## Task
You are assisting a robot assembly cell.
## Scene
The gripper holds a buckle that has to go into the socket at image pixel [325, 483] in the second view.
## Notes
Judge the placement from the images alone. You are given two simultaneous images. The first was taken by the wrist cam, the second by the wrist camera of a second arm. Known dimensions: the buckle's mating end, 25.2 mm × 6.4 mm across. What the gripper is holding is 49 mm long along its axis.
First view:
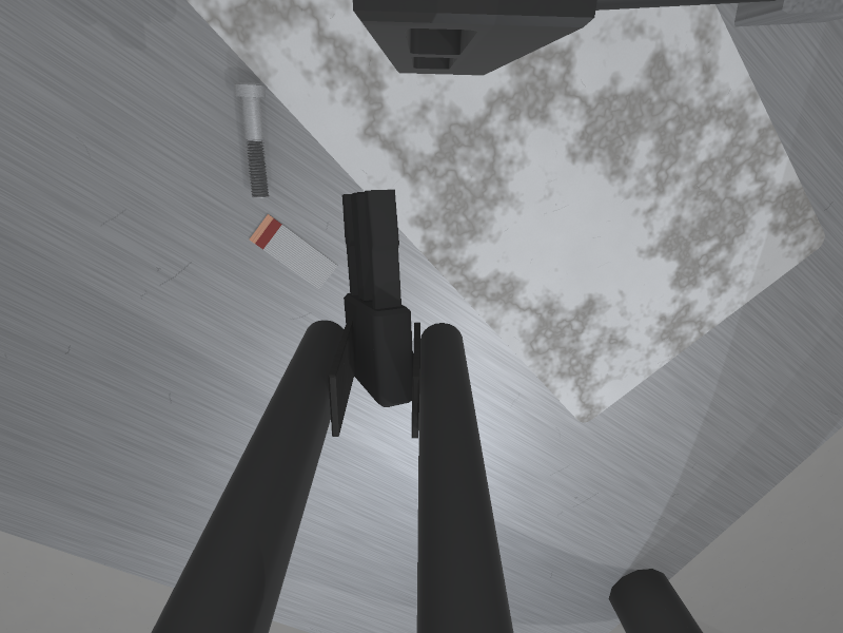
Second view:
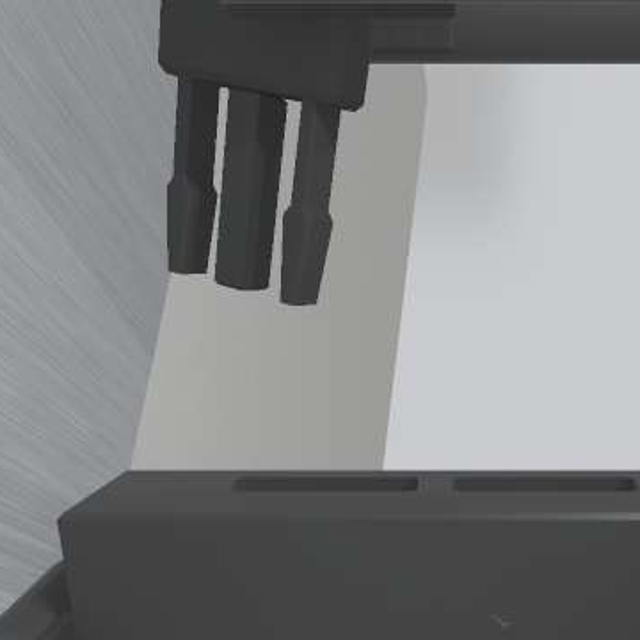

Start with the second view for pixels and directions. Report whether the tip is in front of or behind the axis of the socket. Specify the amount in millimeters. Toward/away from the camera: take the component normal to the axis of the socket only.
behind, 16.9 mm

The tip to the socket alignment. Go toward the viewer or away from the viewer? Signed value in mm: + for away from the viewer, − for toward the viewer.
-16.9

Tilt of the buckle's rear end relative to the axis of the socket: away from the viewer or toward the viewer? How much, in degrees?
toward, 6 deg

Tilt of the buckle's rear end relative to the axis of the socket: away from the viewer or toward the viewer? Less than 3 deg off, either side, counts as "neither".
toward

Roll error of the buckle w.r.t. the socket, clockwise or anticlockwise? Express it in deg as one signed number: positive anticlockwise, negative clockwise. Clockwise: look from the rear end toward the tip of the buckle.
-23

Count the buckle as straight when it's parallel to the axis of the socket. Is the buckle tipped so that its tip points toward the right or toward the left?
Its tip points toward the left.

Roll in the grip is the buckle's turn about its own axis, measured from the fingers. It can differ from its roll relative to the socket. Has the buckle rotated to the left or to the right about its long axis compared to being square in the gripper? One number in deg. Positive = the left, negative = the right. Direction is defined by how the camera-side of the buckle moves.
23
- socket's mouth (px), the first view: (432, 63)
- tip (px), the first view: (366, 192)
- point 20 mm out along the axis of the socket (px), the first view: (429, 173)
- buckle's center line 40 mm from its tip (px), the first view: (377, 353)
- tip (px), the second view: (241, 287)
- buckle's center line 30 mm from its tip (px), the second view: (262, 58)
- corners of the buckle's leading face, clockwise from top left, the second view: (166, 270), (195, 270), (317, 304), (293, 306)
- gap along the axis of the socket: 26.3 mm
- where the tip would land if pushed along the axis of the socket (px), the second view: (255, 459)
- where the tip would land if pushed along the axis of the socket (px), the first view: (363, 66)

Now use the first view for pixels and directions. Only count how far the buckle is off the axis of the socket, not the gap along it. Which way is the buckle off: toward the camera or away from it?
Away from the camera, 14.0 mm.

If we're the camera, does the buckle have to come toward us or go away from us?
toward us
